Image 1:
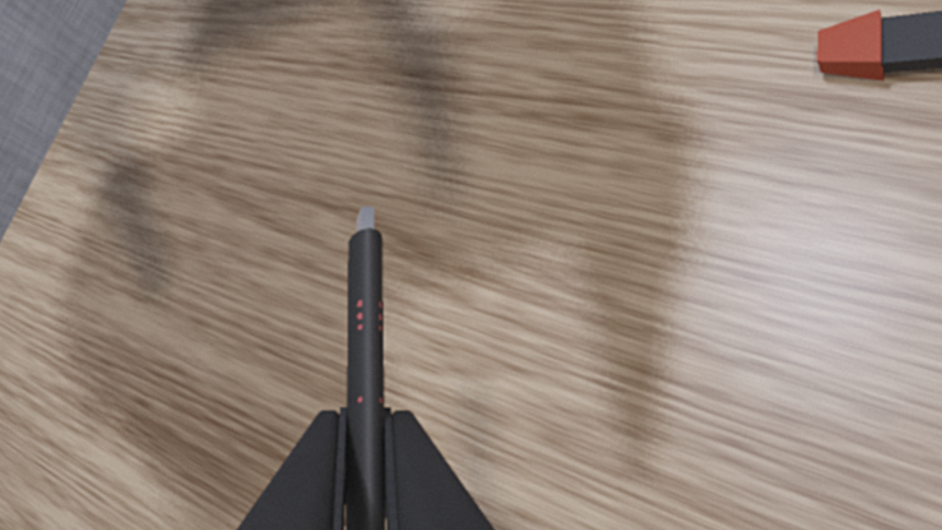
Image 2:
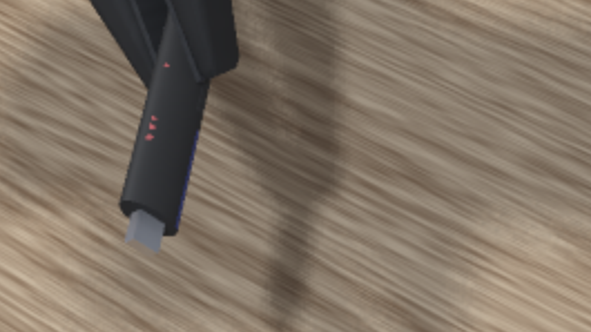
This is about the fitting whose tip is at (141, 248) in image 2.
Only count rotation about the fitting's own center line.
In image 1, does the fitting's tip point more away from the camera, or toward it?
Away
